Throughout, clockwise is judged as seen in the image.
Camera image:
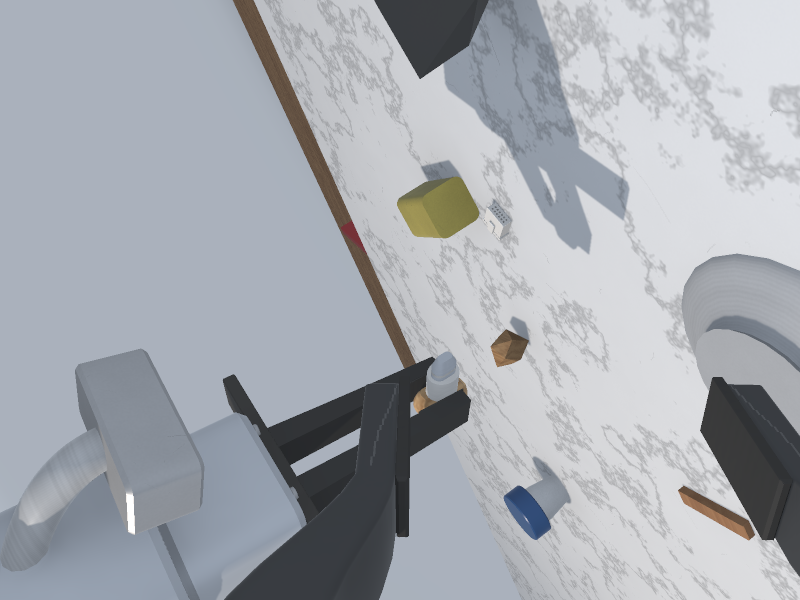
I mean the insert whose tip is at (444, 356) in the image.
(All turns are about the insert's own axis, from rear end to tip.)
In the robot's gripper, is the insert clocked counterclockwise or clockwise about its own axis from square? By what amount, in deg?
Counterclockwise, 5°
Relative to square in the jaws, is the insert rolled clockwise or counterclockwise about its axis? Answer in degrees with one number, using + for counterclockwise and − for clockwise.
5
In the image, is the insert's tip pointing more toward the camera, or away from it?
Toward
